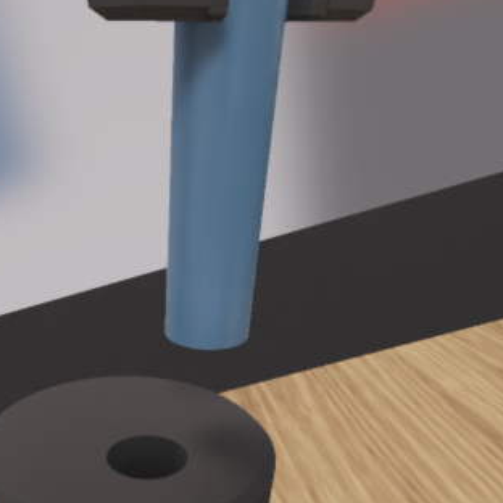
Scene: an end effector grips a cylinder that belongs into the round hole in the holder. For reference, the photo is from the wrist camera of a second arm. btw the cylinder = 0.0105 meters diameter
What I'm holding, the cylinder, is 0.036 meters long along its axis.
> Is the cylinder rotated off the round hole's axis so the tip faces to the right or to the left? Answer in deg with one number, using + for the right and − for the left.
0
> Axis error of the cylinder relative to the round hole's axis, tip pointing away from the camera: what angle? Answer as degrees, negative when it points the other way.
0
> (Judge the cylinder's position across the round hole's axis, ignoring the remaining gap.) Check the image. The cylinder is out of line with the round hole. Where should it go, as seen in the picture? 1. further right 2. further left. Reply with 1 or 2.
2
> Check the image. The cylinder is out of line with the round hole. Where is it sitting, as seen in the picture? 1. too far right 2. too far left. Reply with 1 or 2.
1
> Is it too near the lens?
No
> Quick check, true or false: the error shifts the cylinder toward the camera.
False
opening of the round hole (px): [147, 456]
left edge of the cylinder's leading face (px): [165, 331]
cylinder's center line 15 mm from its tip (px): [216, 199]
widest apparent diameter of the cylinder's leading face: 83 px
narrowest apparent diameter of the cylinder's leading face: 31 px
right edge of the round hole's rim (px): [188, 457]
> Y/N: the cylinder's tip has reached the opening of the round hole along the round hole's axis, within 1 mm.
no
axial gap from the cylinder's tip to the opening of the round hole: 14 mm
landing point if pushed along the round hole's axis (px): [199, 429]
